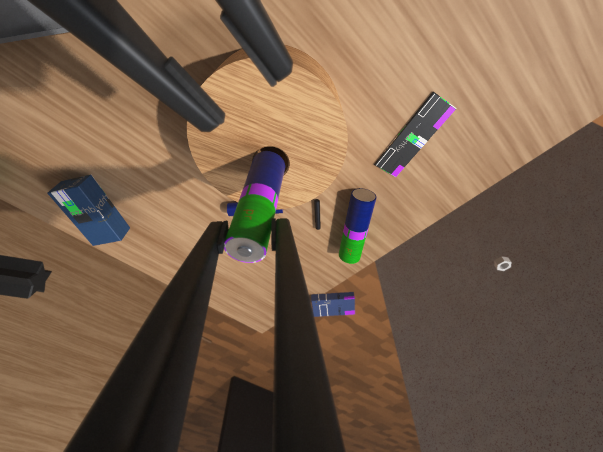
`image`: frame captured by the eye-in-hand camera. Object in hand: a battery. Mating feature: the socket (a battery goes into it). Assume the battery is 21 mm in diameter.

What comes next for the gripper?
Swing the battery's back end 3° right and 9° towards the camera, pivoting on its tip. Shift the battery 1.0 mm right. Then guide it straight in.

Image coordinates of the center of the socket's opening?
(270, 163)

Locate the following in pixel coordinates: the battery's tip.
(269, 164)

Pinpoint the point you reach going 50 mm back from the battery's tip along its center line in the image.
(253, 220)

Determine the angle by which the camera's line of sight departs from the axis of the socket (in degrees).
28°

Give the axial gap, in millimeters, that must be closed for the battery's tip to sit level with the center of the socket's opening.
1.8 mm

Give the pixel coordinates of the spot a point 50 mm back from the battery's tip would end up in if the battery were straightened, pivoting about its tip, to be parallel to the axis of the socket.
(260, 210)

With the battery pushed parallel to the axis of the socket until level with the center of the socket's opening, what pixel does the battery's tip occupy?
(269, 163)
